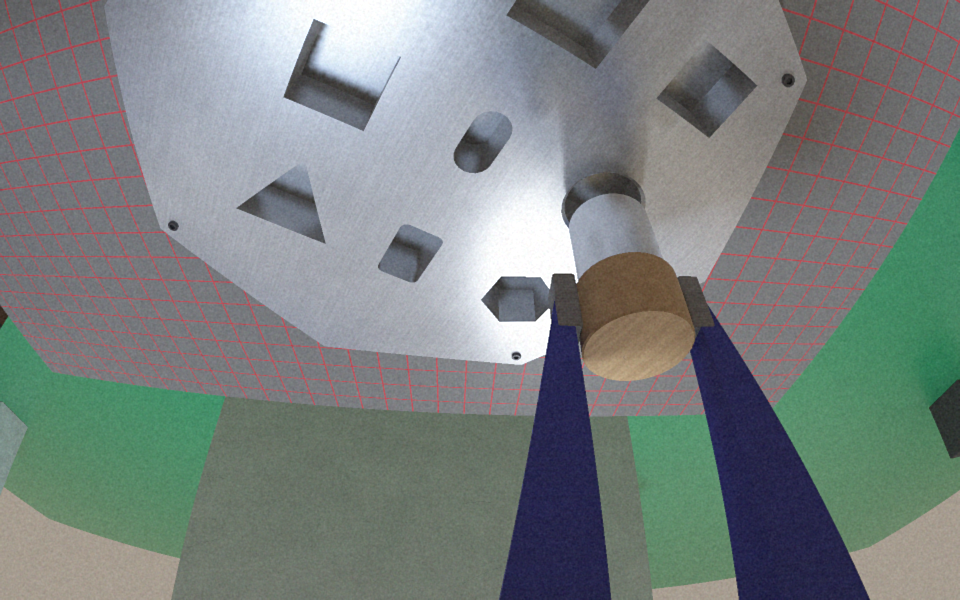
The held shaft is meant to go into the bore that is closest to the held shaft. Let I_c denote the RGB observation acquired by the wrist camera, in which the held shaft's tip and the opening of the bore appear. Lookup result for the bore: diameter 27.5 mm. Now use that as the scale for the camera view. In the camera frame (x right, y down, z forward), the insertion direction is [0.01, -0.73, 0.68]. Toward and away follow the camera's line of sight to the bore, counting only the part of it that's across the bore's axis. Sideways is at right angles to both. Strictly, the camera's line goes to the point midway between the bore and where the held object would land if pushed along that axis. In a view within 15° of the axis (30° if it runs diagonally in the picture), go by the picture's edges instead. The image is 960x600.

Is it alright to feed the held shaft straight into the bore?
Yes. It's lined up and straight, so slide it straight in.
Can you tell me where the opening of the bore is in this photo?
(603, 207)
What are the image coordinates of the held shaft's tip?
(608, 226)
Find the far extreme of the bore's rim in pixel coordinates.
(611, 236)
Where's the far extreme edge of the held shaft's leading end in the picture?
(616, 254)
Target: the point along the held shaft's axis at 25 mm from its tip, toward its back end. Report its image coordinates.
(622, 279)
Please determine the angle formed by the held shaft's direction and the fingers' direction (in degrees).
0
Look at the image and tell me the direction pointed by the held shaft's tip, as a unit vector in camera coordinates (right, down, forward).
[0.01, -0.73, 0.68]
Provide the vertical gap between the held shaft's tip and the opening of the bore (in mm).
10.5
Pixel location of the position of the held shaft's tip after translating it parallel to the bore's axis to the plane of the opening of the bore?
(603, 207)
